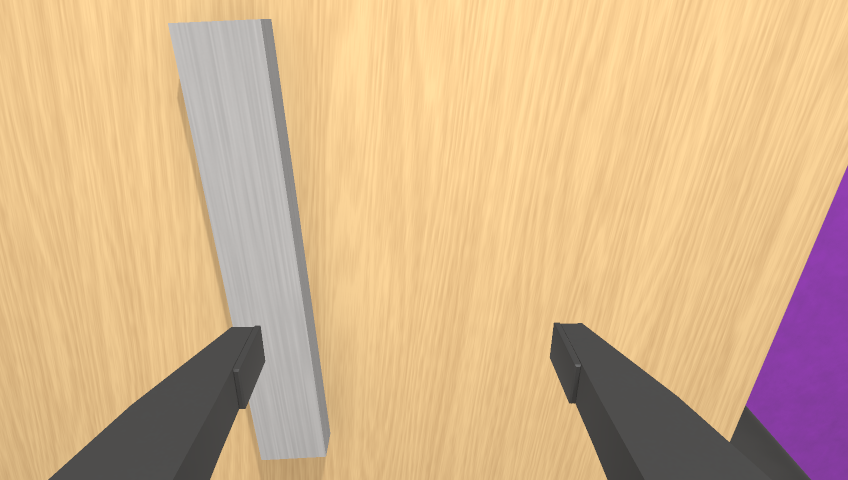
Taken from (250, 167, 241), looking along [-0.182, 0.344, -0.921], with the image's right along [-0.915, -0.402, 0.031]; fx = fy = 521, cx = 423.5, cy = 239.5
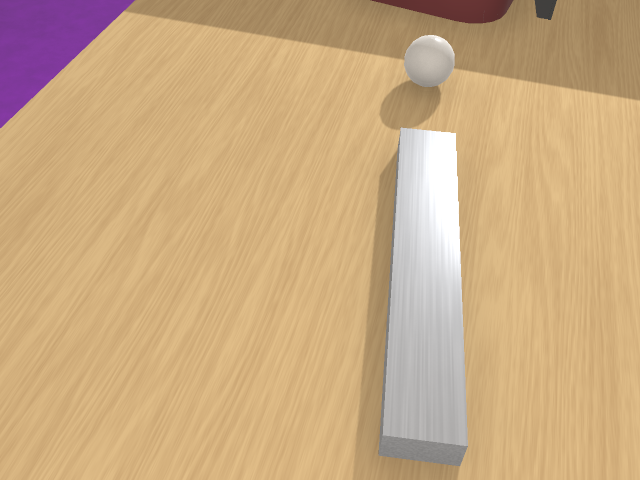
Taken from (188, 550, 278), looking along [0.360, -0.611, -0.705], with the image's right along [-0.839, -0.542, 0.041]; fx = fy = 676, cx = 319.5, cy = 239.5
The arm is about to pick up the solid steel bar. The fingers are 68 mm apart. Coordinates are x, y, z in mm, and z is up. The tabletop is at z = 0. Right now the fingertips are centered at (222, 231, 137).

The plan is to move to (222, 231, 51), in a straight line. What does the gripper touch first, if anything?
Nothing

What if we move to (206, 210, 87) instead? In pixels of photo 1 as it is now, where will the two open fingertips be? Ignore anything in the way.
(374, 215) and (589, 214)

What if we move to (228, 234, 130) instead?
(241, 327) and (516, 324)
